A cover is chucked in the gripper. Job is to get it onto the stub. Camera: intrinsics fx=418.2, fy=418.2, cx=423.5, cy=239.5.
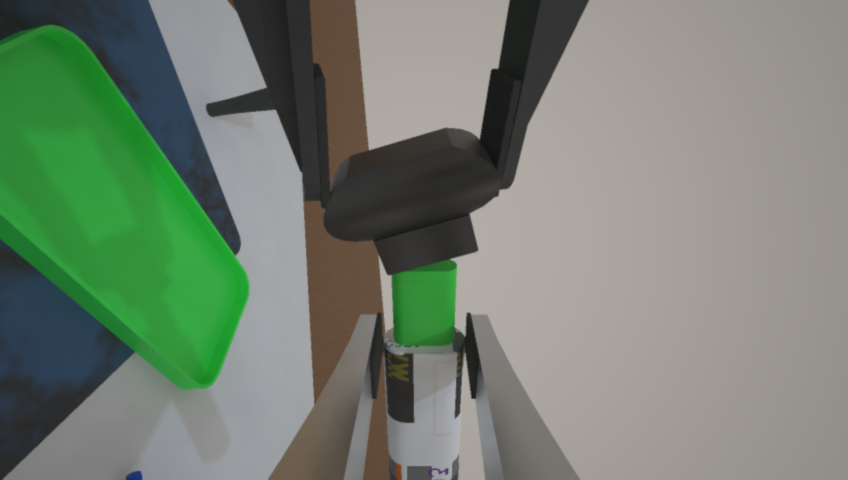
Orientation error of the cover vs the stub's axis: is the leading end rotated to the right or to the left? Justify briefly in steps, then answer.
Leading end at (430, 249)
30 mm back along its center line: (401, 161)
If it were straight, that would be at (431, 152)
The difference has a component of 29.3 px to the left
At about 3.7 px/mm, that's 29.3 / 3.7 = 7.9 mm
Its tail end leans asin(7.9 / 30) = 15° that way, so its leading end points to the right
Answer: Right

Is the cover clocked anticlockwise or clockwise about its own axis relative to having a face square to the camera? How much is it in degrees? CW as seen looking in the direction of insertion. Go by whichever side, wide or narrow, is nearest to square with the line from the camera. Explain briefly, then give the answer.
Across its leading end, its midline runs from (386, 261) to (474, 237)
Square to the camera, that would run from (386, 263) to (473, 235)
So it's rolled about 5° clockwise
Answer: 5 degrees clockwise

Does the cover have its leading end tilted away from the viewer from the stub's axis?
Yes

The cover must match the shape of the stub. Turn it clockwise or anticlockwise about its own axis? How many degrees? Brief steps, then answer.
Across its leading end, its midline runs from (386, 261) to (474, 237)
Matched to the stub, that would run from (386, 259) to (475, 238)
So it's rolled about 4° anticlockwise
Answer: 4 degrees clockwise

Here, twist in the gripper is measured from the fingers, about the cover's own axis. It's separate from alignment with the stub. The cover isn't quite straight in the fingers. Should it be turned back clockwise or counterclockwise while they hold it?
It should be turned back counterclockwise, 13 degrees.

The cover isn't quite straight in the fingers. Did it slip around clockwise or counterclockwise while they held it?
It slipped around clockwise, 13 degrees.

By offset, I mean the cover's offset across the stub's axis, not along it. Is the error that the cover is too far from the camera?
Yes

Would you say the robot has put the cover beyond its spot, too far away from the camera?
Yes
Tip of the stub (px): (424, 265)
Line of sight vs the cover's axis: 56 degrees
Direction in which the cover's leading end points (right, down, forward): [0.26, 0.80, 0.54]
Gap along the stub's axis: 4.6 mm
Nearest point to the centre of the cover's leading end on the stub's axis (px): (424, 251)
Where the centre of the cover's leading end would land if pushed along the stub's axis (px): (430, 262)
